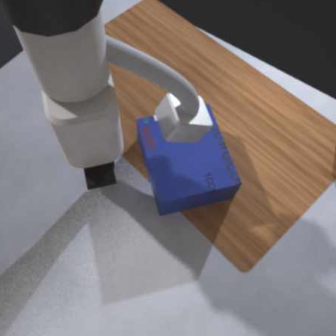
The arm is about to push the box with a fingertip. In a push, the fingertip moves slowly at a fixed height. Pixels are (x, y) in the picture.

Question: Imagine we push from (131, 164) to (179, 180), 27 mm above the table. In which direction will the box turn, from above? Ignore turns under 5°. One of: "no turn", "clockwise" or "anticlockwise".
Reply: anticlockwise
